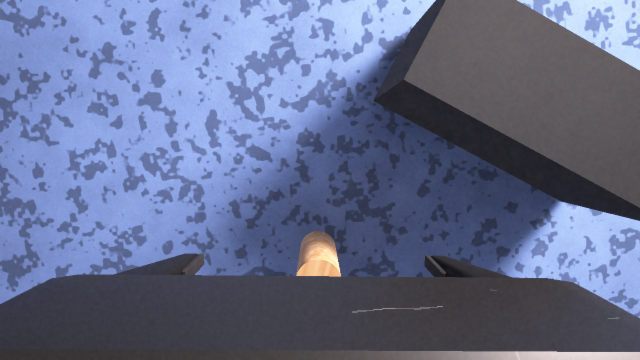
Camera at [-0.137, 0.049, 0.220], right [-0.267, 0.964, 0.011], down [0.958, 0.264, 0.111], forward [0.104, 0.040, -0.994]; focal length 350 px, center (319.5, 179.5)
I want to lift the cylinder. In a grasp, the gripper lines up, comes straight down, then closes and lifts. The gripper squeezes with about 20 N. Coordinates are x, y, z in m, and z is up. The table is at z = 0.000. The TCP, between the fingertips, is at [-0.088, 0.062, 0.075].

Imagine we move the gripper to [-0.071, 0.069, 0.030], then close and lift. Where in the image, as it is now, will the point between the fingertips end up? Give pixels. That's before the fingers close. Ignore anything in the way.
[318, 264]

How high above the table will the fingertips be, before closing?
0.030 m

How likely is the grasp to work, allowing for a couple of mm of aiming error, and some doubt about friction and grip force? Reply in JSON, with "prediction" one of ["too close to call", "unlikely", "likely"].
{"prediction": "likely"}
